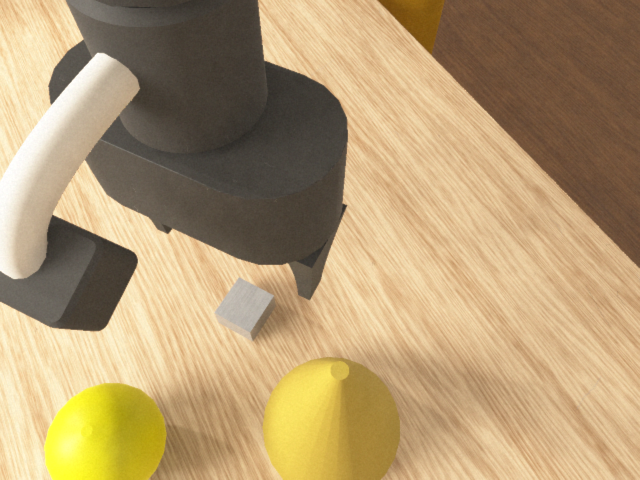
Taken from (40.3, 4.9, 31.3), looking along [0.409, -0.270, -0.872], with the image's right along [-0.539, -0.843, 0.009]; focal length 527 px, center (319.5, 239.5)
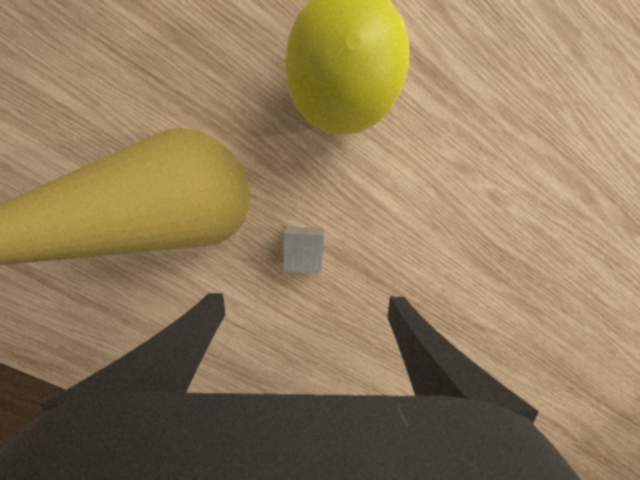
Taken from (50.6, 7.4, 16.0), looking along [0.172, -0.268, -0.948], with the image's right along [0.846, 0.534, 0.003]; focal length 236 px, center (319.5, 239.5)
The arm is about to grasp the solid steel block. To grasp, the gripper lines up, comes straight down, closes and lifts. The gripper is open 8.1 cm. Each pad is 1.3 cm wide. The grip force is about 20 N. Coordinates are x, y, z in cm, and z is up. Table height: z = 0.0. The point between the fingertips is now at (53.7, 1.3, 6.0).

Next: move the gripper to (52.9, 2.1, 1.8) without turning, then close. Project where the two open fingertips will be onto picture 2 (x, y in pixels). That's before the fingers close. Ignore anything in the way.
(242, 250) and (367, 253)

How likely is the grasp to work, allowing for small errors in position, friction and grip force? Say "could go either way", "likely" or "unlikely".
could go either way

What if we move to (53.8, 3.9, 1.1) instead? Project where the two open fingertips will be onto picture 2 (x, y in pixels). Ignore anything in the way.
(270, 233) and (392, 235)

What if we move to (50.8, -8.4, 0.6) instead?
(165, 336) and (266, 338)

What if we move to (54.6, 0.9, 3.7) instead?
(250, 293) and (385, 295)
